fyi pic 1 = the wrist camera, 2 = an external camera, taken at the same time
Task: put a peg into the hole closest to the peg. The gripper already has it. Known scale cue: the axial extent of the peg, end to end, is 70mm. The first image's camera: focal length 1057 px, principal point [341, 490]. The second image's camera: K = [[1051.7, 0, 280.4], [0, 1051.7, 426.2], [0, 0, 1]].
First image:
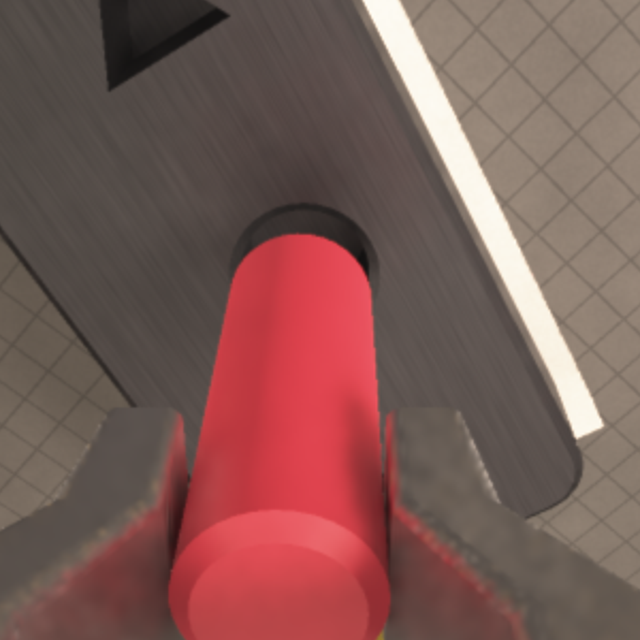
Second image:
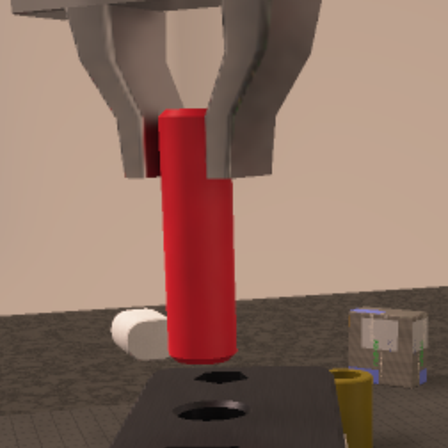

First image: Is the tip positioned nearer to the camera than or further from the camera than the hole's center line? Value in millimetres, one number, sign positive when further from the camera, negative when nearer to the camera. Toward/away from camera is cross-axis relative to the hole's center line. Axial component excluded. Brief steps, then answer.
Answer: The first image: tip at [300, 296], hole at [304, 277]
The second image: tip at [203, 359], hole at [211, 410]
Let g be the gap along the axis, d the offset away from the first image's camera, and s the offset to the right in the first image
s ≈ -0.4 mm
In the first image it looks 2.7 mm out along the axis: 0.38 g + 0.93 d = 2.7
In the second image it looks 15.0 mm out along the axis: 0.97 g + 0.2 d + 0.16 s = 15.0
Solving: g = 16.3 mm, d = -3.8 mm
Answer: -3.8

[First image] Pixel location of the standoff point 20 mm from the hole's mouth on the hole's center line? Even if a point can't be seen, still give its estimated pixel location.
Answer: [301, 331]

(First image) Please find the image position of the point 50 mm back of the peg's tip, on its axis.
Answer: [287, 490]

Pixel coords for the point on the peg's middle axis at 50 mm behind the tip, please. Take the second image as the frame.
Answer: [196, 183]

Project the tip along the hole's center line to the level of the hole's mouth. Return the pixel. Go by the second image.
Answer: [205, 413]

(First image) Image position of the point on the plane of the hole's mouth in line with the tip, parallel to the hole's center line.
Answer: [303, 254]
